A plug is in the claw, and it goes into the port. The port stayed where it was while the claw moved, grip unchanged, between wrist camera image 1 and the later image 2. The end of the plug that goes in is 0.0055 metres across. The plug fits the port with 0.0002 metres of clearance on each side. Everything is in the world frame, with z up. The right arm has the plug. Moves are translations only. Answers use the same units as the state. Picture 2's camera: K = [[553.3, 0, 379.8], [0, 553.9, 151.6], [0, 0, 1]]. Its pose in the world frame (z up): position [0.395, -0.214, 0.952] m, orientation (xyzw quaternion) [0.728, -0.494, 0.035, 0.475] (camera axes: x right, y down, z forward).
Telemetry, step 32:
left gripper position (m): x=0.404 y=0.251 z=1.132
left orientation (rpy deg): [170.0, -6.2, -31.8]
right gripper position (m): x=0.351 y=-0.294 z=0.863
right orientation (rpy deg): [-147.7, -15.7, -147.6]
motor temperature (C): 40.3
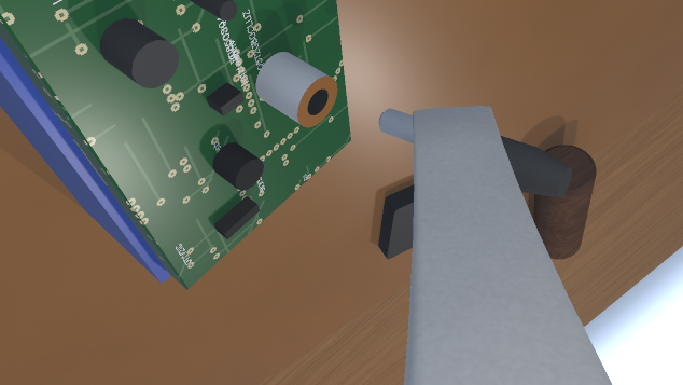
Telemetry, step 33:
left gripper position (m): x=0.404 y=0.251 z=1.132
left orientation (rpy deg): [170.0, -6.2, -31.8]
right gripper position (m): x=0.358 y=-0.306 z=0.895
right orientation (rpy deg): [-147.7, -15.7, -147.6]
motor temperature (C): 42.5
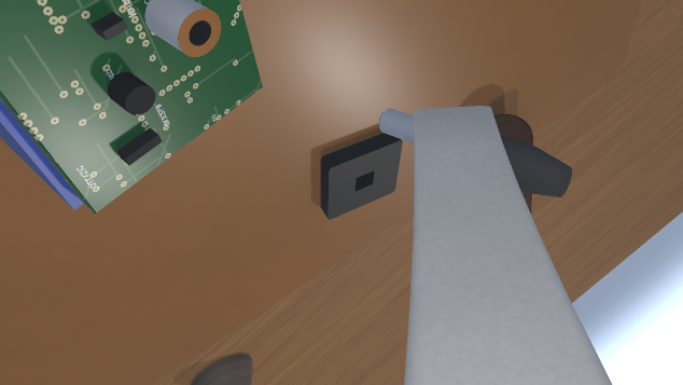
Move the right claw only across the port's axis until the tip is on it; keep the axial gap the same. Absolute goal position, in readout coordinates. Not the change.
x=0.359 y=-0.290 z=0.899
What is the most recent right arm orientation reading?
[-147.7, -15.7, -147.6]
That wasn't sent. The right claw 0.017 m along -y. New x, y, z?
x=0.358 y=-0.323 z=0.895
